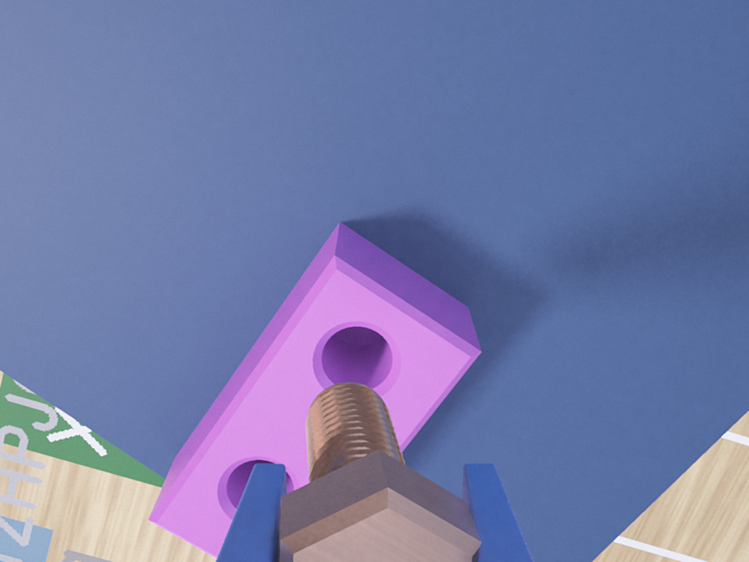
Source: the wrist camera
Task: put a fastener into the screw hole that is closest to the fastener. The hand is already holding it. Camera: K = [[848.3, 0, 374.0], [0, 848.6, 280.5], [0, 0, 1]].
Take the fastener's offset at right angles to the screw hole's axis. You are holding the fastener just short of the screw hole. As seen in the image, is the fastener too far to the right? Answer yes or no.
No
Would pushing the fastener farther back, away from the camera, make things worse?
No
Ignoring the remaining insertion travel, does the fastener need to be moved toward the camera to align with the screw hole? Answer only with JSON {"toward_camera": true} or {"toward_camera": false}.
{"toward_camera": false}
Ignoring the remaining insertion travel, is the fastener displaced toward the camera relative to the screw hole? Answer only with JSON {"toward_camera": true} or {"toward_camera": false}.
{"toward_camera": true}
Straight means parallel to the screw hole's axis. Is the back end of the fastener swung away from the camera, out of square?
No
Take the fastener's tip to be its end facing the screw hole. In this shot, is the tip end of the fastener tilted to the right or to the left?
It's tilted to the left.
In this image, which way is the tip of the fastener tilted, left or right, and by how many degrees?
Left, 5 degrees
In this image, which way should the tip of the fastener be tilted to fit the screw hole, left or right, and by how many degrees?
Right, 5 degrees
